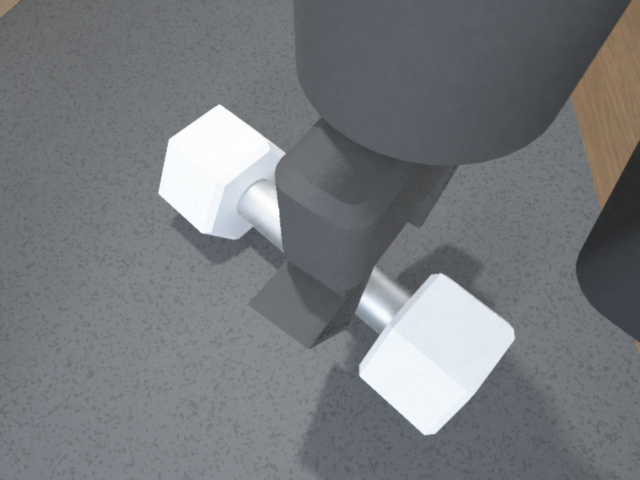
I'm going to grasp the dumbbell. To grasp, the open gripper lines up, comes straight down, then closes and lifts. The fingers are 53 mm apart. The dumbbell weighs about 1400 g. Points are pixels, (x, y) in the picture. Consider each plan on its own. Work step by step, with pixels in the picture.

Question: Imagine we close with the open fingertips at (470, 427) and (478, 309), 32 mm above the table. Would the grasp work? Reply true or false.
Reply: Way in: a finger hits the dumbbell at (471, 296).
Answer: false

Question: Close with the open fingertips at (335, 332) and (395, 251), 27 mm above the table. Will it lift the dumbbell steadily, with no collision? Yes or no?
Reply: Way in: clear.
The fingers overlap it by 14 mm from their tips.
Width at the pads: 25 mm
Once gripped, the pads press on it about 5° from head-on.
Weight: about 1400 g
Center of mass: (322, 253), 29 mm horizontally from the middle of where it's gripped
That's more twist than the pads can resist.
Answer: No
